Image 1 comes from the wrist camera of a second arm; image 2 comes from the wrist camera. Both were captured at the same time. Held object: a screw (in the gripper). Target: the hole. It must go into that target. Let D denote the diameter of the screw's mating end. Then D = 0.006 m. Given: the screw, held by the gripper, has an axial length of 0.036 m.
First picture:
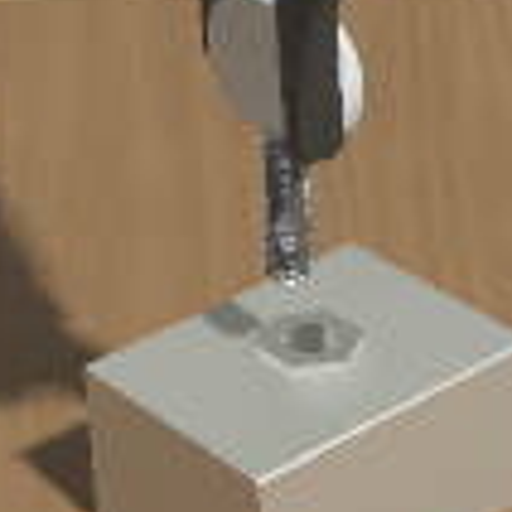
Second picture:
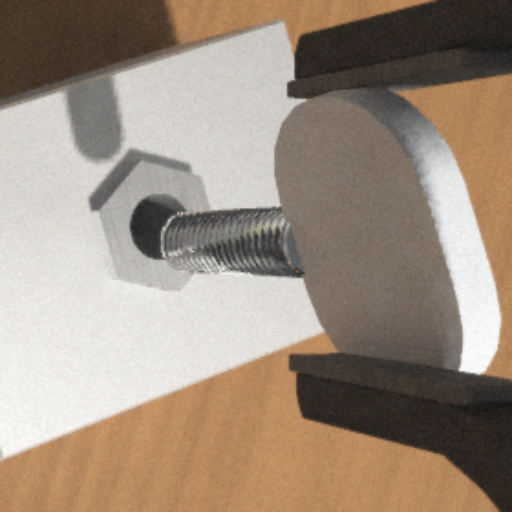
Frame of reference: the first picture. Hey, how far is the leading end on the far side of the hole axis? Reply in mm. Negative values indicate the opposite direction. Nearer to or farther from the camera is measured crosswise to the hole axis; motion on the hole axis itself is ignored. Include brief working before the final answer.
The first picture: leading end at (287, 272), hole at (310, 338)
The second picture: leading end at (186, 242), hole at (160, 226)
Let g be the gap along the axis, d the offset away from the first picture's camera, and s the offset to the right in the first picture
s ≈ -2.7 mm
In the first picture it looks 8.2 mm out along the axis: 0.85 g + 0.53 d = 8.2
In the second picture it looks 1.5 mm across the axis (down is positive): -0.92 d + 0.39 s = 1.5
Solving: g = 11.4 mm, d = -2.8 mm
So: -2.8

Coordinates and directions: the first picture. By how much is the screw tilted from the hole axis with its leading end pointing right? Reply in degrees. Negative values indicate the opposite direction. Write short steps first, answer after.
Leading end at (287, 272)
10 mm back along its center line: (286, 200)
If it were straight, that would be at (286, 201)
The difference has a component of 0.2 px right
At about 8.23 px/mm, that's 0.2 / 8.23 = 0.0 mm
Its back end leans asin(0.0 / 10) = 0° that way
So: 0

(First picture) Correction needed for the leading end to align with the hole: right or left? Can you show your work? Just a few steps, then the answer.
Leading end at (287, 272), hole at (310, 338)
Gap along the axis ≈ 11.4 mm
Pushed straight in, it lands at (289, 349)
Its miss has a component of 21.2 px left
Scale that way ≈ 7.82 px/mm
Offset = 21.2 / 7.82 = 2.7 mm
So: right

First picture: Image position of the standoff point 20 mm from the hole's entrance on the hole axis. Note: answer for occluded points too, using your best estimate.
(308, 200)

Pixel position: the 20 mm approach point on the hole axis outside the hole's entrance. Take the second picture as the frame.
(271, 227)

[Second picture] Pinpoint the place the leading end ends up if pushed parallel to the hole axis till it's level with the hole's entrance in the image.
(129, 240)

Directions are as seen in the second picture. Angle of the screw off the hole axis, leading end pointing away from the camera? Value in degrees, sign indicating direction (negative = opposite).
-1
